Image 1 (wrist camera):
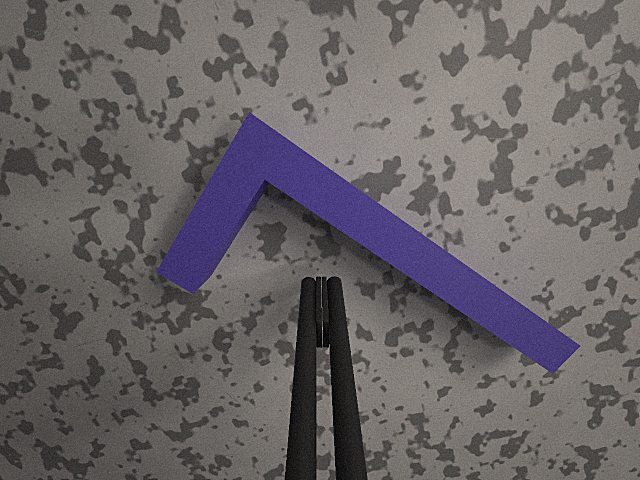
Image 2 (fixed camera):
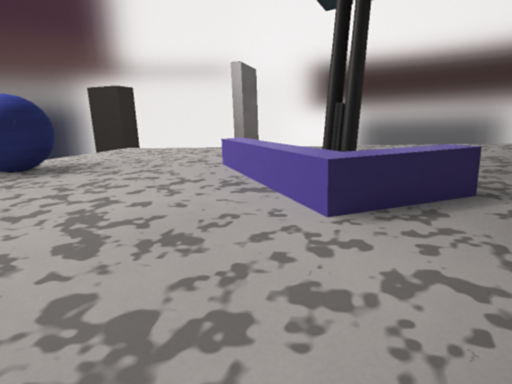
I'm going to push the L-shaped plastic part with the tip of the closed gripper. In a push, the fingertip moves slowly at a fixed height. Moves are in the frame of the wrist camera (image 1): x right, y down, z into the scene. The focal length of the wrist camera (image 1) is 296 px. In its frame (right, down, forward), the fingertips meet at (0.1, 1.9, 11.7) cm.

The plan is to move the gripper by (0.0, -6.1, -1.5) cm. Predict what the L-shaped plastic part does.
It slides, and turns clockwise by about 20° (seen from above).
